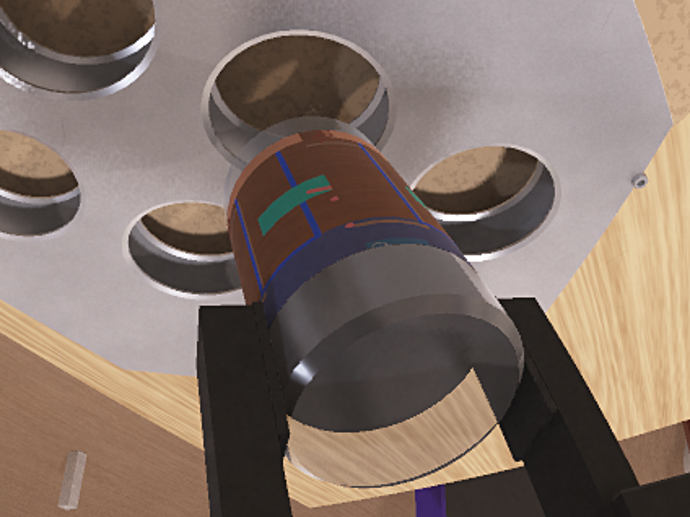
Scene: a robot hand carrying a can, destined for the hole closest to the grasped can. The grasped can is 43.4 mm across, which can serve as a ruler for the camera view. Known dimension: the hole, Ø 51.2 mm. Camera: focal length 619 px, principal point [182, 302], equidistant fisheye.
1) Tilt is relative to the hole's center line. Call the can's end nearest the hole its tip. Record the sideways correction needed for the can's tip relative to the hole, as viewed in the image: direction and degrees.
Right, 12°
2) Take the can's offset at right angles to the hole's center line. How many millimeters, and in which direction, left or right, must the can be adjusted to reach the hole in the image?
0.7 mm, left
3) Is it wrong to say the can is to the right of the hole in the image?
No
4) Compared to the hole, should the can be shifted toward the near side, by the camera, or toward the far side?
Toward the near side, 6.5 mm.
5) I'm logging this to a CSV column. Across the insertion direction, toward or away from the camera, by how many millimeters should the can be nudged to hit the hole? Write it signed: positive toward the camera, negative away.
6.5
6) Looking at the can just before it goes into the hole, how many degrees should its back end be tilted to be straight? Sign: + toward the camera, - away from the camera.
-17°
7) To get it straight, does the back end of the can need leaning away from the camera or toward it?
Away from the camera
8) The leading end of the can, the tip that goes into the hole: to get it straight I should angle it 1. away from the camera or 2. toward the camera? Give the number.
2
